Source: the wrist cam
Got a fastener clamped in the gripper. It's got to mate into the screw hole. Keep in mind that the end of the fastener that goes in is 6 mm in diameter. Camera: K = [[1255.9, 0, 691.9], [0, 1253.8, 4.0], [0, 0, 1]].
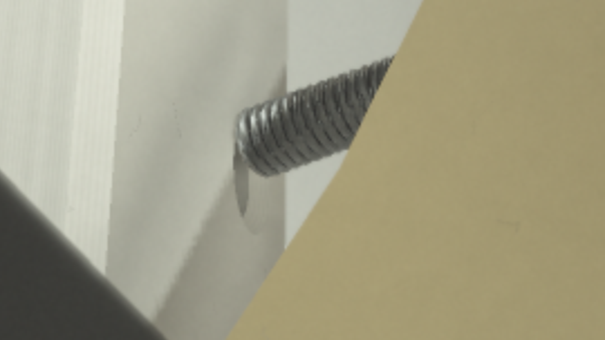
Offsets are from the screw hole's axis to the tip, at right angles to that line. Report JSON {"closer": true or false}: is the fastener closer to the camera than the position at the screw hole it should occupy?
{"closer": true}
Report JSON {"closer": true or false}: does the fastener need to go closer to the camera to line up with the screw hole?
{"closer": false}
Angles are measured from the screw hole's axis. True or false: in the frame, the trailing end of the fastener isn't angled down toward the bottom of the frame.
True
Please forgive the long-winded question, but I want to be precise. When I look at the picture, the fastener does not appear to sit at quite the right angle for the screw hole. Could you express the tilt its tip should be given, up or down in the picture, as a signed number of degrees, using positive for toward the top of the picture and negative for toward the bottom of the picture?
+12°
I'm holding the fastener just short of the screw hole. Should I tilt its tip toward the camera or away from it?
Toward the camera.
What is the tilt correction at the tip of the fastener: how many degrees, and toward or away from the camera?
15° toward the camera
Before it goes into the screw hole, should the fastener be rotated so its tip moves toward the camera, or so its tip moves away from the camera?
It should be rotated so its tip moves toward the camera.
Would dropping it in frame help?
Yes
